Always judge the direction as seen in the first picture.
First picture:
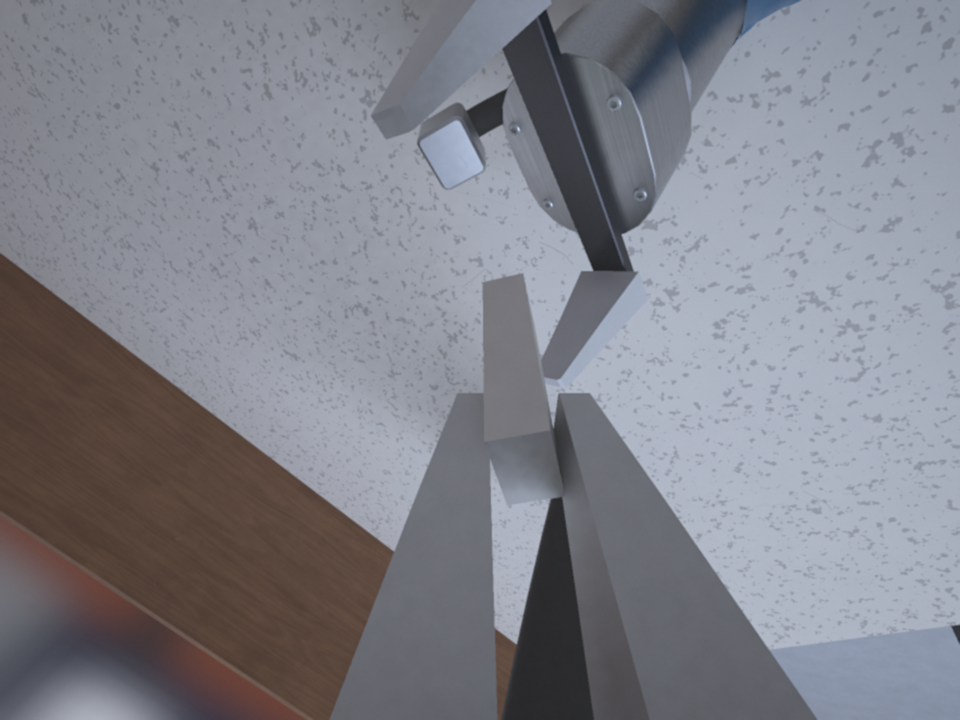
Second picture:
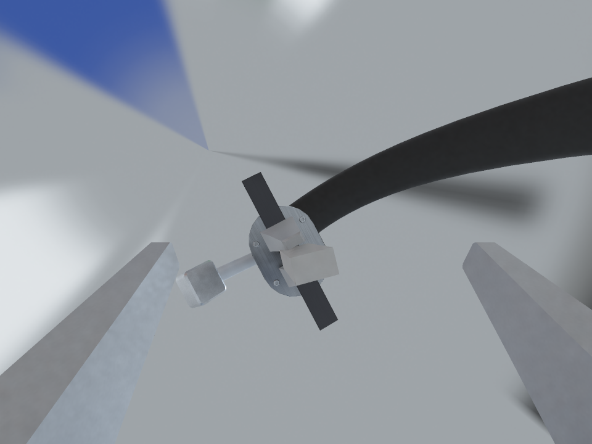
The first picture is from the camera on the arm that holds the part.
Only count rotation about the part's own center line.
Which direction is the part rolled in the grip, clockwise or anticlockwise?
anticlockwise

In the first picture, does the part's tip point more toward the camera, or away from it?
away

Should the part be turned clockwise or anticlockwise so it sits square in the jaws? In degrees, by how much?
14° clockwise
